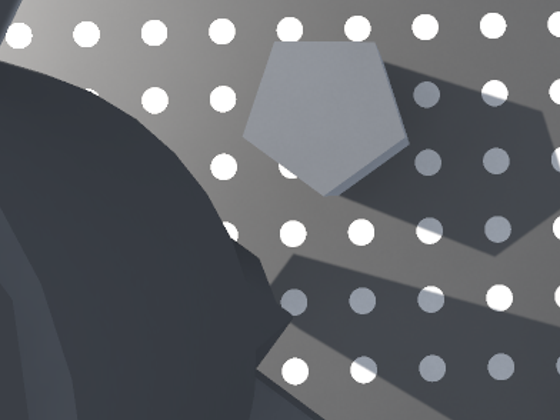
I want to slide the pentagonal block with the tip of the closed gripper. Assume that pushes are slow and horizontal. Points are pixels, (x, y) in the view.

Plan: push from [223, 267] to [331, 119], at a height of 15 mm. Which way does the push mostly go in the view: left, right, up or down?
up

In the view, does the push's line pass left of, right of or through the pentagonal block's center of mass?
Through it

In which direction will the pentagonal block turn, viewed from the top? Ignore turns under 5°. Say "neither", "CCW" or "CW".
neither
